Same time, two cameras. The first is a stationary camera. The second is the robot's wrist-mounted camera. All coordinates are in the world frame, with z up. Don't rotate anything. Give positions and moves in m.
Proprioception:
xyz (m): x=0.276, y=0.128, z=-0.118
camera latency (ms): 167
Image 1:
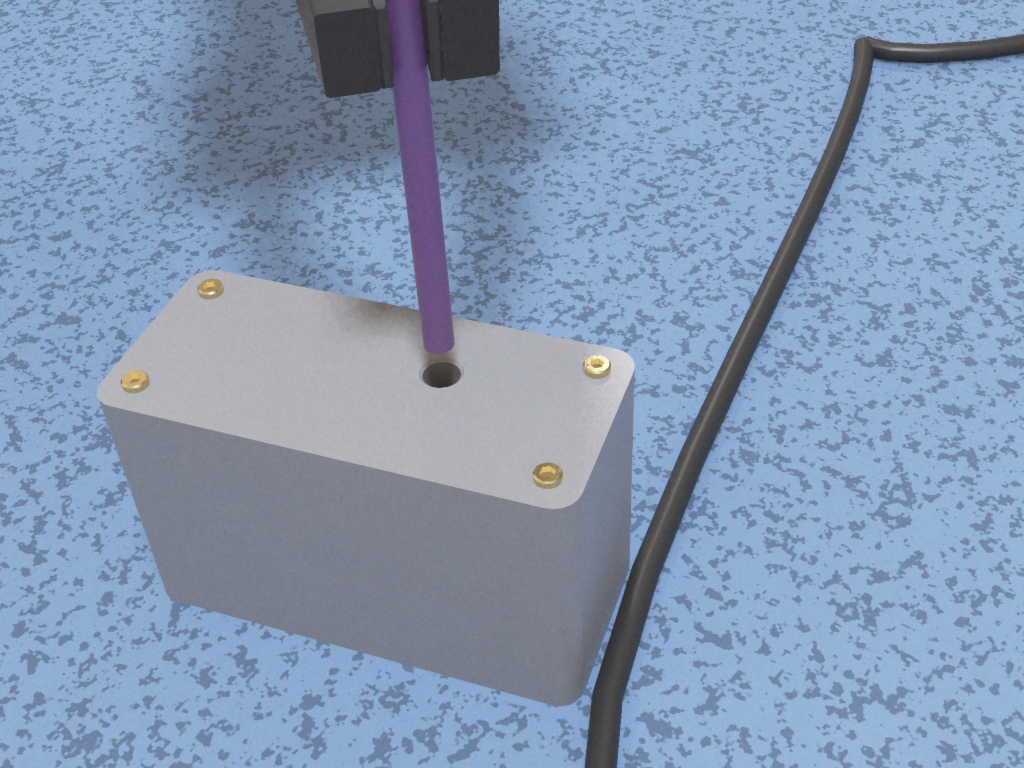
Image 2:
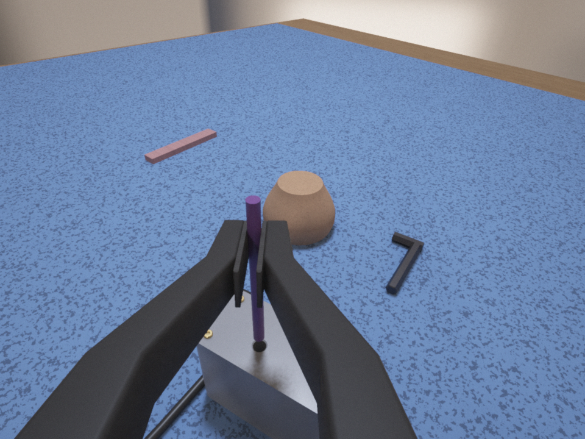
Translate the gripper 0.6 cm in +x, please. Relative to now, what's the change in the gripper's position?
x=0.006, y=0.000, z=0.000
